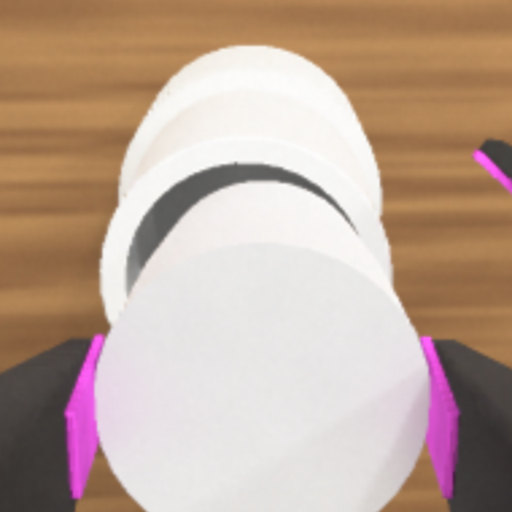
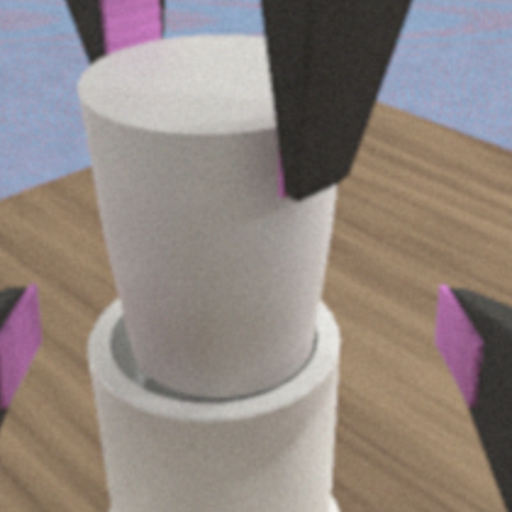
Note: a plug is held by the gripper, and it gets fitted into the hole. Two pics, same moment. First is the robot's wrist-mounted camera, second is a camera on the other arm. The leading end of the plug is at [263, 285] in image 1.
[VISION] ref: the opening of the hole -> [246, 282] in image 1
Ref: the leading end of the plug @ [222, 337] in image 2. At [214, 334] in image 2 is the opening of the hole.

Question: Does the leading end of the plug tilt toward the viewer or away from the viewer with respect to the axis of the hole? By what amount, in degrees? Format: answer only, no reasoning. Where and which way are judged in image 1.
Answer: 0°

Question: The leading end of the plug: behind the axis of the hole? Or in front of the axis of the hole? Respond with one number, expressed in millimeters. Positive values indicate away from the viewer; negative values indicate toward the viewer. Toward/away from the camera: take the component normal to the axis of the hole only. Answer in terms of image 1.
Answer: 0.0

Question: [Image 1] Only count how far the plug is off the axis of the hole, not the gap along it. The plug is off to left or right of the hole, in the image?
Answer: Right

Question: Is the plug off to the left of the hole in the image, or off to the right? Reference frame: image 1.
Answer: It's off to the right.

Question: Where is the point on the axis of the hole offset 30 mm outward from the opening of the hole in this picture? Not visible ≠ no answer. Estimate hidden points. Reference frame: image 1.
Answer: [243, 359]

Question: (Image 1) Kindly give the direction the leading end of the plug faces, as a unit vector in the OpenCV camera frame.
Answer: [-0.03, -0.37, 0.93]

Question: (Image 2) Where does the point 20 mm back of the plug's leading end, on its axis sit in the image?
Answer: [218, 229]

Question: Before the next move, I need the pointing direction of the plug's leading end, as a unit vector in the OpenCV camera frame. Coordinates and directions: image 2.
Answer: [0.00, 0.81, 0.59]

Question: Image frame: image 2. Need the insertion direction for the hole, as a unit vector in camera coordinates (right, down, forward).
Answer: [0.00, 0.81, 0.59]

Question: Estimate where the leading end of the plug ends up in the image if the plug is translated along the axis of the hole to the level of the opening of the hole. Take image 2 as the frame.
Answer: [223, 341]

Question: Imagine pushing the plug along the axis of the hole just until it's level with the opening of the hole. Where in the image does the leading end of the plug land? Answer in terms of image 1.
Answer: [263, 283]

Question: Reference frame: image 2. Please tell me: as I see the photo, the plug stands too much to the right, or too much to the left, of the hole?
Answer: Too much to the right

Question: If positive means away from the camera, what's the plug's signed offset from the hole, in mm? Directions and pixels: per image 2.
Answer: -1.8 mm

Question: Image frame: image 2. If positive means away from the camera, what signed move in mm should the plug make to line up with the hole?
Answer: +1.8 mm
